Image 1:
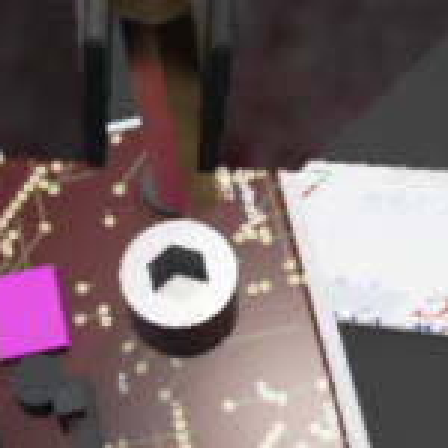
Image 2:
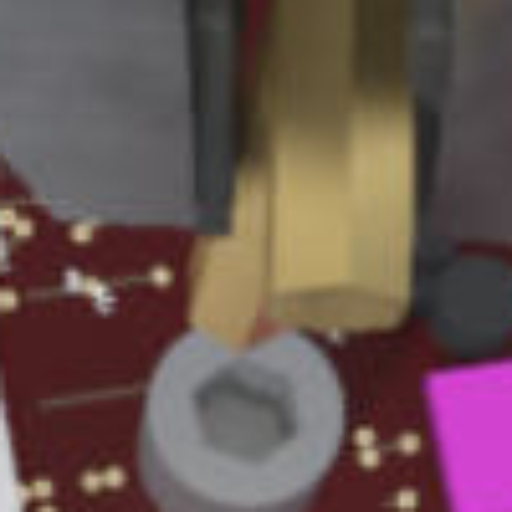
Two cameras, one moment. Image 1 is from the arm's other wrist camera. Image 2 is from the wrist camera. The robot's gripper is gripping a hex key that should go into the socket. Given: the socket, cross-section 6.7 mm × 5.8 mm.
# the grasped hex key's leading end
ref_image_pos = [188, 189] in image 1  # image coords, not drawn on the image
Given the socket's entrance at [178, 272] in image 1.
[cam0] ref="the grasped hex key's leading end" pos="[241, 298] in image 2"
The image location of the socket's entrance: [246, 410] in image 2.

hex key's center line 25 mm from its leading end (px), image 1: [162, 37]
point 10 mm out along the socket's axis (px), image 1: [171, 227]
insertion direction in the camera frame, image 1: [0.10, 0.40, 0.91]
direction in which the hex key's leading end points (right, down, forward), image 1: [0.11, 0.39, 0.91]
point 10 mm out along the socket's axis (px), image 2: [264, 358]
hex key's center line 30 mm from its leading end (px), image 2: [323, 73]
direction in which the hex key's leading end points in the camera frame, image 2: [-0.12, 0.25, 0.96]
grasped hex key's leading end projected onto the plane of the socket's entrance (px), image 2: [208, 400]
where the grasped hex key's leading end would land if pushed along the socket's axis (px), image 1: [200, 276]

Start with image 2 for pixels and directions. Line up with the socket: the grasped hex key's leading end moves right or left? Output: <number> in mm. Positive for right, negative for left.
+2.2

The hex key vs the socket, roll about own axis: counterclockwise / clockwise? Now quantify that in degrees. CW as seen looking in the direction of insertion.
clockwise, 12°

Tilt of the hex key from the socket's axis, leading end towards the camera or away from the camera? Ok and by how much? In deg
0°

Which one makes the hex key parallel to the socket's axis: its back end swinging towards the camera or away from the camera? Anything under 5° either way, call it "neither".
neither

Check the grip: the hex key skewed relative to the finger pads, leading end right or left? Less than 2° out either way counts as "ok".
left

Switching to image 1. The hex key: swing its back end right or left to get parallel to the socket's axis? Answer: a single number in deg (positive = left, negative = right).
-1

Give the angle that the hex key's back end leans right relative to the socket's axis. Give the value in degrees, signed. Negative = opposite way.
-1
